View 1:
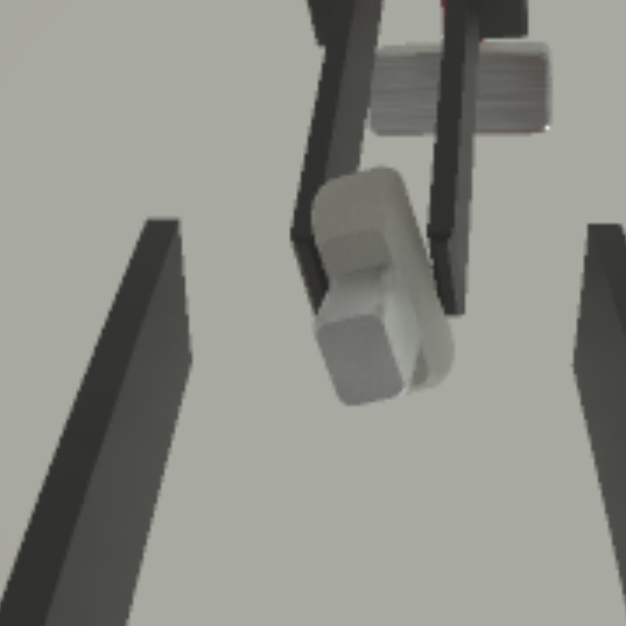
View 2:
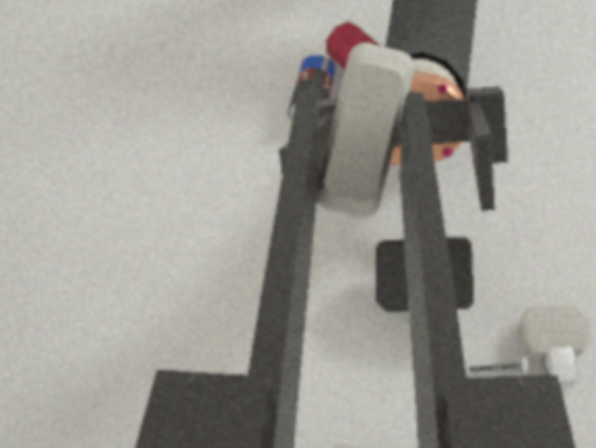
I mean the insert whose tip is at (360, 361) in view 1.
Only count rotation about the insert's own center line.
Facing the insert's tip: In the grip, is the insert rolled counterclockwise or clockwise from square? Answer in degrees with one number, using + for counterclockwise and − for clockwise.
13.4
